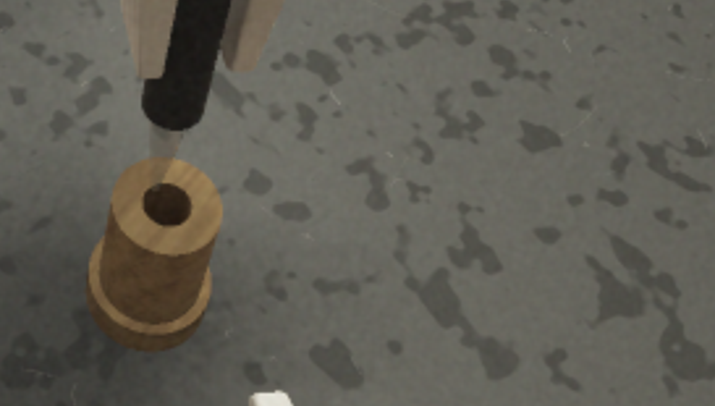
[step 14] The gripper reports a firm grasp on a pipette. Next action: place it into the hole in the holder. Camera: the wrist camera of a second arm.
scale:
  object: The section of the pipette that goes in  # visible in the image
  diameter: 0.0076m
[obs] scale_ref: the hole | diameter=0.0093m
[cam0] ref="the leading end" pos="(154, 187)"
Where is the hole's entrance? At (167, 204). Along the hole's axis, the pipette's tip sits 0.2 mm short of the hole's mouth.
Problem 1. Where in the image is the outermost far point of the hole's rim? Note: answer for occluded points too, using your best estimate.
(171, 183)

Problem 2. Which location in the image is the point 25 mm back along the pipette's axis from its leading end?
(171, 108)

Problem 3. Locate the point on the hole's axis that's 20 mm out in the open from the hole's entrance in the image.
(182, 142)

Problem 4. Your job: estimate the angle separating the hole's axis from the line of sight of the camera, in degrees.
33°

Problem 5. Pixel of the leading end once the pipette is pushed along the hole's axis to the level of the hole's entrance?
(154, 188)

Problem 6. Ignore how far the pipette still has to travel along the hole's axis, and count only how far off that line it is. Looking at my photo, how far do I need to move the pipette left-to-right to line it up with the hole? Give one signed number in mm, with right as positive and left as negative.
+3 mm

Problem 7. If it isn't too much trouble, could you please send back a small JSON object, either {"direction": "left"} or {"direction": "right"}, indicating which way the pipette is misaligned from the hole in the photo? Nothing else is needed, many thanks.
{"direction": "left"}

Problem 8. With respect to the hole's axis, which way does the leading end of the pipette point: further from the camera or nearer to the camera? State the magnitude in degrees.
0°

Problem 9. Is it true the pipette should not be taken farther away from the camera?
Yes

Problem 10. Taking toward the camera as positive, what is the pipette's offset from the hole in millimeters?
-3 mm
